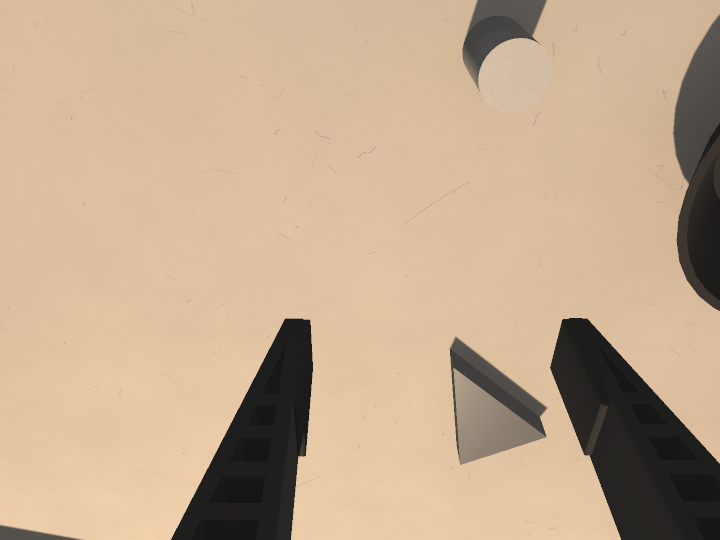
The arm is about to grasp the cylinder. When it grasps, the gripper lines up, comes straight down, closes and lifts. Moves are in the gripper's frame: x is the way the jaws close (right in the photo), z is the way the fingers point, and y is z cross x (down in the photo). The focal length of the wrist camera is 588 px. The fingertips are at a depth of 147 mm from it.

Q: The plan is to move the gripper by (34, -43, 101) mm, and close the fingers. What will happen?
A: It's held firmly, and lifts cleanly.

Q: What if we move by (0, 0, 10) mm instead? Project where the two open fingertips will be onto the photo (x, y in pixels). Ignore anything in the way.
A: (314, 317) and (544, 317)

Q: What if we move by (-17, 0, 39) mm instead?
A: (263, 258) and (463, 258)

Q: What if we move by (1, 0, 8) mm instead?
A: (317, 324) and (550, 324)
